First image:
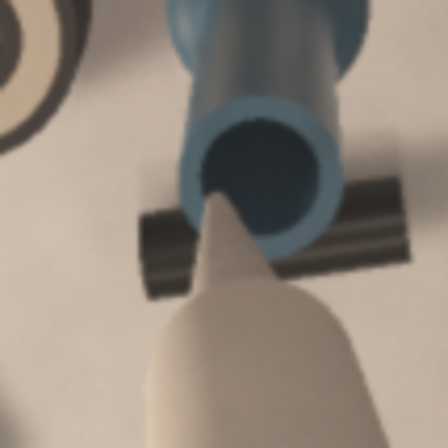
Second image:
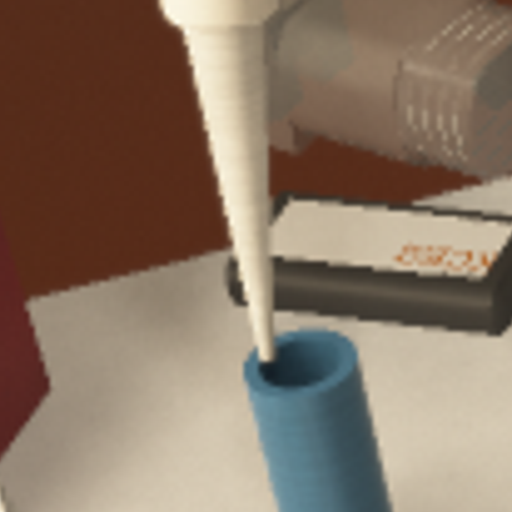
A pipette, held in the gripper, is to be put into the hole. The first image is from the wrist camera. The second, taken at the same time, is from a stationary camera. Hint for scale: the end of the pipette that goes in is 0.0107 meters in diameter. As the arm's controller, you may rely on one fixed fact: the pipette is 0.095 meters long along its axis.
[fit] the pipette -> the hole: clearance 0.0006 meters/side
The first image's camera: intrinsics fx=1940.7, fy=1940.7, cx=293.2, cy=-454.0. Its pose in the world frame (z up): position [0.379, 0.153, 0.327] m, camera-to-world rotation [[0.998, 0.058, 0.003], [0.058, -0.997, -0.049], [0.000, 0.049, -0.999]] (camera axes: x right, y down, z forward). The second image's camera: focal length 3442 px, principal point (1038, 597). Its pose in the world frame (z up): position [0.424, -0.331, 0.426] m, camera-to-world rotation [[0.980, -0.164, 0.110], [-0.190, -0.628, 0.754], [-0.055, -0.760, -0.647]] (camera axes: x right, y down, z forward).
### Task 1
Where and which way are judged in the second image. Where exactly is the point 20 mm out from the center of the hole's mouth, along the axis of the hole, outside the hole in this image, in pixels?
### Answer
(272, 246)
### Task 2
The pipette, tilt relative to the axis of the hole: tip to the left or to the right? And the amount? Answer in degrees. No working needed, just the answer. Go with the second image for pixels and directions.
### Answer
left, 5°
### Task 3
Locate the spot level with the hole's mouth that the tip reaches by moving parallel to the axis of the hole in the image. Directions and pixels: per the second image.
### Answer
(272, 374)
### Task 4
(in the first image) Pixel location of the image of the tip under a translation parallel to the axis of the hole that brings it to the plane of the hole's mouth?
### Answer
(218, 192)
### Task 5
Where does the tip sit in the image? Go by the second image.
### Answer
(267, 357)
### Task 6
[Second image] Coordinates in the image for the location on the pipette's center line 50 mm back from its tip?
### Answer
(223, 23)
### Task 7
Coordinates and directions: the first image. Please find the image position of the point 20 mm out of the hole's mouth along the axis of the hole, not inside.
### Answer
(256, 262)
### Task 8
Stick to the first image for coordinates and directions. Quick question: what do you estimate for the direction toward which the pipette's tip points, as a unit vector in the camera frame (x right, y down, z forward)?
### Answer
[-0.09, 0.09, 0.99]
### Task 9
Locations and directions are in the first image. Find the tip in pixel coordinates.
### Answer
(217, 203)
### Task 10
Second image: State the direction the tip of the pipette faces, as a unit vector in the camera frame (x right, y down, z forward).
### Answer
[0.00, 0.85, 0.52]
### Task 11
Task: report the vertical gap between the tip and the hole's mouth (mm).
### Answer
3 mm
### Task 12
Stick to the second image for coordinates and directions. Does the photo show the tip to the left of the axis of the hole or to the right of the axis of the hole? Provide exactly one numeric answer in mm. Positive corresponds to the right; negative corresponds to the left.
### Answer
-4
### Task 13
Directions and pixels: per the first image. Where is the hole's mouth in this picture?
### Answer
(260, 177)
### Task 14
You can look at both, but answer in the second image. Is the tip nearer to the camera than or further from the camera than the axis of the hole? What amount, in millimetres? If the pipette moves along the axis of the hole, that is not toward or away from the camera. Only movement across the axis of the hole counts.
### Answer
nearer, 1 mm
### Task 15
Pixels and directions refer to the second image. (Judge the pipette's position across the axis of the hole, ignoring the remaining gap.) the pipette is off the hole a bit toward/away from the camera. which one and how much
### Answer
toward, 1 mm
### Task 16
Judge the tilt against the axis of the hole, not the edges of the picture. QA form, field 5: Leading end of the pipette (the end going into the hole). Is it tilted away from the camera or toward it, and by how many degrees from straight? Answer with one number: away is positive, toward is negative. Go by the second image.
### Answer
-8°
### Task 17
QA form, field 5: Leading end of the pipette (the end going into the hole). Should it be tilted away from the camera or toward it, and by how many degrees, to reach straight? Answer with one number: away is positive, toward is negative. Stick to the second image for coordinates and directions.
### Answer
8°
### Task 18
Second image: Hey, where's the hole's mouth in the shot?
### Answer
(300, 362)
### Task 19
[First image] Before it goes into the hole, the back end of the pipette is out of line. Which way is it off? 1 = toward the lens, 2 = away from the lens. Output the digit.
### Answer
1
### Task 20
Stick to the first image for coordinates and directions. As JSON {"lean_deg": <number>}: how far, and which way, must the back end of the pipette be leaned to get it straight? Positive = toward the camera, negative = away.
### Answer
{"lean_deg": -8}
